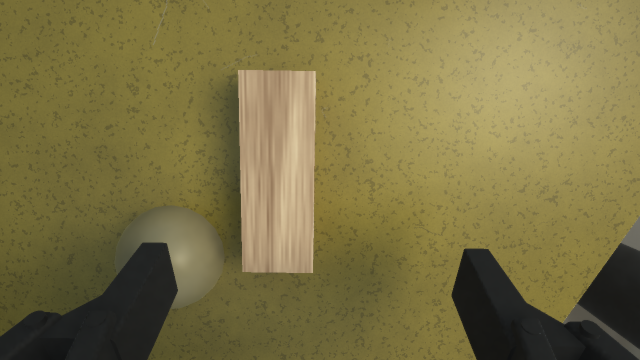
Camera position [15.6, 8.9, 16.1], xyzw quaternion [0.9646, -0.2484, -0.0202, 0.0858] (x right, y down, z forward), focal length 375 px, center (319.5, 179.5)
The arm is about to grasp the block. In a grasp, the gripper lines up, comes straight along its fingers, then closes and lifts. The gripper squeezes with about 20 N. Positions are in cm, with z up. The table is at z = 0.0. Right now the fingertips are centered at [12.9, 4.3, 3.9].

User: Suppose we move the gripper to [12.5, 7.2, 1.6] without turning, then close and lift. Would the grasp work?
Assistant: Yes
